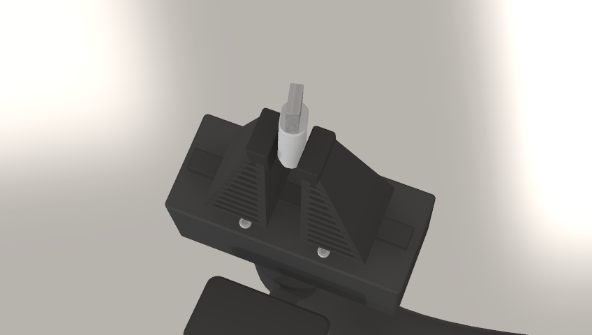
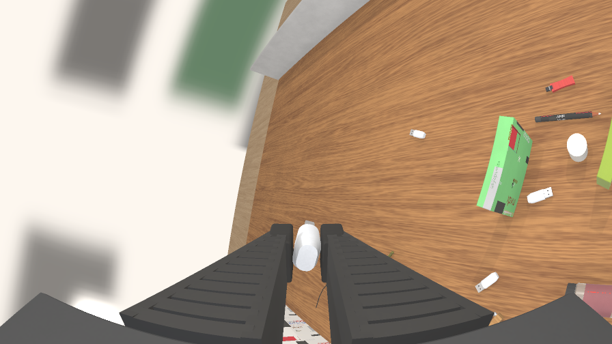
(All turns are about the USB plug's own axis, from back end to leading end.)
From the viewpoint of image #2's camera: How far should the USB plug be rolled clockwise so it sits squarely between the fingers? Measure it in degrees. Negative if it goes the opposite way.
-14.5
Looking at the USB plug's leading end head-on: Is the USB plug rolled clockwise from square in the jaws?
No
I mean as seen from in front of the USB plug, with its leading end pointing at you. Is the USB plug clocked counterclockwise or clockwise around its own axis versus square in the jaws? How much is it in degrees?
Counterclockwise, 14.5°
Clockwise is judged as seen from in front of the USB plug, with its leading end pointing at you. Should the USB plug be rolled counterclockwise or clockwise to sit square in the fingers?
Clockwise
